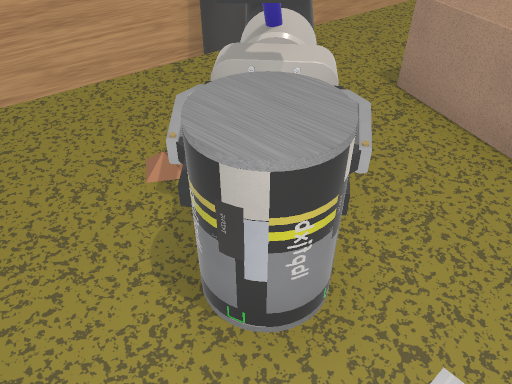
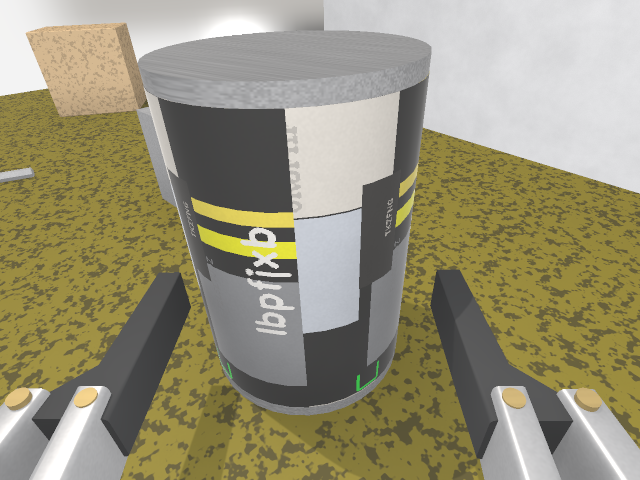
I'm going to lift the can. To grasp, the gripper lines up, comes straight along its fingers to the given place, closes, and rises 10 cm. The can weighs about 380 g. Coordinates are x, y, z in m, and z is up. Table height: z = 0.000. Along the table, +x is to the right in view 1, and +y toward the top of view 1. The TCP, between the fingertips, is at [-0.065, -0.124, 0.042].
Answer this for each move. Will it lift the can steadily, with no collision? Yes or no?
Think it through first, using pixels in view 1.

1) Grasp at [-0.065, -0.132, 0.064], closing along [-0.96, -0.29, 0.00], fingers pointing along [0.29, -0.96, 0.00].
Open fingertips: [183, 193] and [333, 165]
Their height above the table: 0.064 m
Way in: clear.
The fingers overlap it by 0.026 m from their tips.
Width at the pads: 0.069 m
Once gripped, the pads press on it about 15° from head-on.
Weight: about 380 g
Center of mass: [266, 206]
The pads can hold that.
Answer: Yes
